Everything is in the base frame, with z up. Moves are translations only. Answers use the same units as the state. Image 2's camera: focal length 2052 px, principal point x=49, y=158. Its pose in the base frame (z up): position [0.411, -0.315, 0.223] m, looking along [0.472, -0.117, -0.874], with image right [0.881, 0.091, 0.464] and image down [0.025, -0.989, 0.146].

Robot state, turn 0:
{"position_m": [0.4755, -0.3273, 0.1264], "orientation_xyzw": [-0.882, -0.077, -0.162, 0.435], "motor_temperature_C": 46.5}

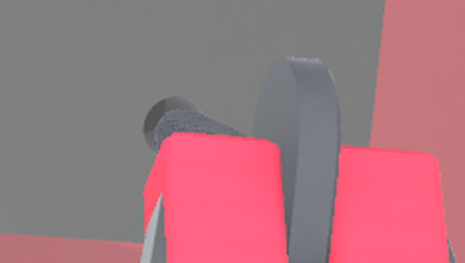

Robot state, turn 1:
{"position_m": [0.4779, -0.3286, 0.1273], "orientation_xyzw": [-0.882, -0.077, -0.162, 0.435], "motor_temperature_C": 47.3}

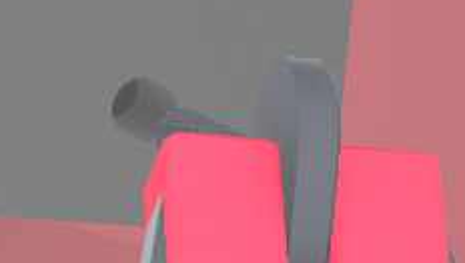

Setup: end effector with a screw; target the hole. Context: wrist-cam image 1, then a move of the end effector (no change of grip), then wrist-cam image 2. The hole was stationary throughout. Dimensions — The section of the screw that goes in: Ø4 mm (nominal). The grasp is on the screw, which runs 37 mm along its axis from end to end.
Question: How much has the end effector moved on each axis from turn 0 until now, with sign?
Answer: [0.0024, -0.0013, 0.0009]
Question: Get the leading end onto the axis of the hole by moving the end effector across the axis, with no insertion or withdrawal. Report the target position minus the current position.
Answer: [0.0000, 0.0002, 0.0000]
